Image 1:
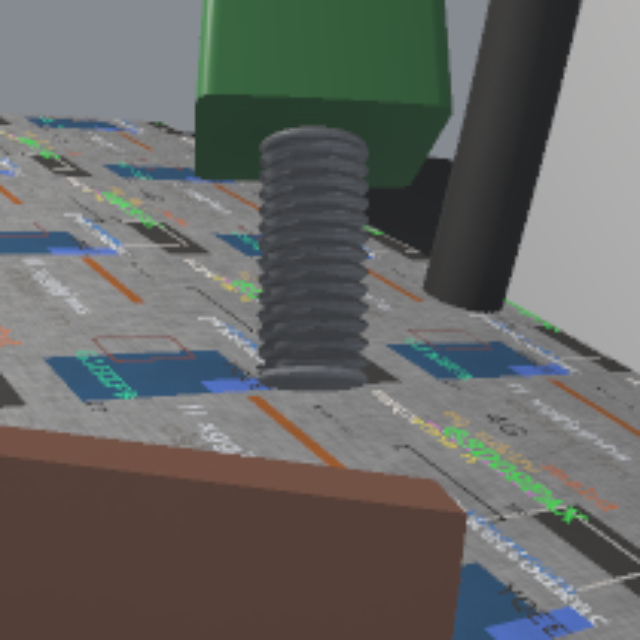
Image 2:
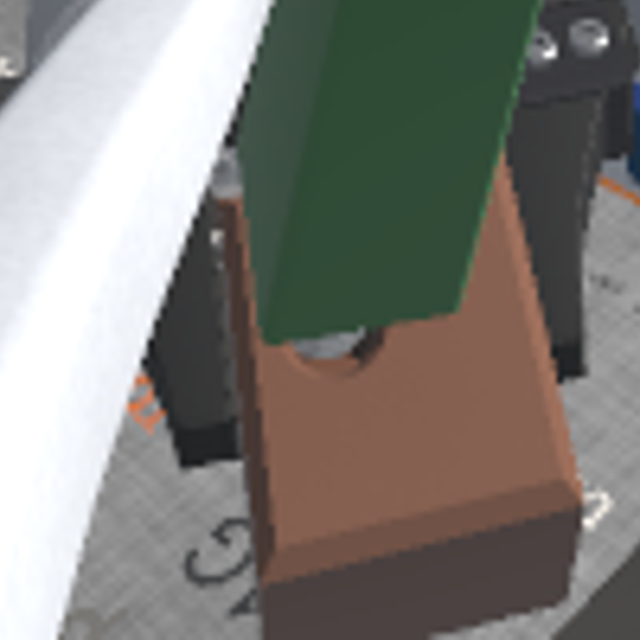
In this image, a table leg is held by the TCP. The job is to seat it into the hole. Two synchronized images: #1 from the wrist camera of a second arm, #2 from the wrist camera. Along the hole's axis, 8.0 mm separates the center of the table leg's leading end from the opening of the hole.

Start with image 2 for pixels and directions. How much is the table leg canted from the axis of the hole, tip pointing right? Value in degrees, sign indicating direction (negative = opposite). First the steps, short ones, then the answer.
Tip at (323, 313)
50 mm back along its center line: (380, 82)
If it were straight, that would be at (322, 78)
The difference has a component of 57.8 px right
At about 10.19 px/mm, that's 57.8 / 10.19 = 5.7 mm
Its rear end leans asin(5.7 / 50) = 7° that way, so its tip points left
=> -7
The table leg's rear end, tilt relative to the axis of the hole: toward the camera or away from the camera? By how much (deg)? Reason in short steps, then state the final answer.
If it were straight, the table leg would be seen about 23° from end-on
It's seen about 23° from end-on
Its rear end leans 23 - 23 = 0°
=> 0°
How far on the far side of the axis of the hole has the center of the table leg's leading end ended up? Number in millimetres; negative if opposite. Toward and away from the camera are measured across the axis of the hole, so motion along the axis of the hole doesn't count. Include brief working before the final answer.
Image 2: tip at (323, 313), hole at (332, 318)
Image 1: tip at (312, 384), hole at (286, 472)
Let g be the gap along the axis, d the offset away from image 2's camera, and s the offset to the right in image 2
s ≈ -1.1 mm
In image 2 it looks 0.6 mm out along the axis: 0.38 g + 0.92 d = 0.6
In image 1 it looks 7.9 mm out along the axis: 1.0 g + 0.06 d = 7.9
Solving: g = 8.1 mm, d = -2.7 mm
=> -2.7
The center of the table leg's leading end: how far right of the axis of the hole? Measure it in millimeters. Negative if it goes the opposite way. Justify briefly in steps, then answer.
Tip at (323, 313), hole at (332, 318)
Gap along the axis ≈ 8.0 mm
Pushed straight in, it lands at (323, 345)
Its miss has a component of 9.0 px left
Scale that way ≈ 8.6 px/mm
Offset = 9.0 / 8.6 = 1.0 mm
=> -1.0
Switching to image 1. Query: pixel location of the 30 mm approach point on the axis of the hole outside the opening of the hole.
(328, 134)
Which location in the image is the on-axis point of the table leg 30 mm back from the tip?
(314, 67)
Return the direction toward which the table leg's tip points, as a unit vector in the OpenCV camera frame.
[-0.01, 1.00, -0.06]
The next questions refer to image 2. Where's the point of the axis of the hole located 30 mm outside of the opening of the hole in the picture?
(332, 191)
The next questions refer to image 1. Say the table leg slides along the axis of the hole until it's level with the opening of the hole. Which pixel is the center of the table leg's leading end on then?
(301, 475)
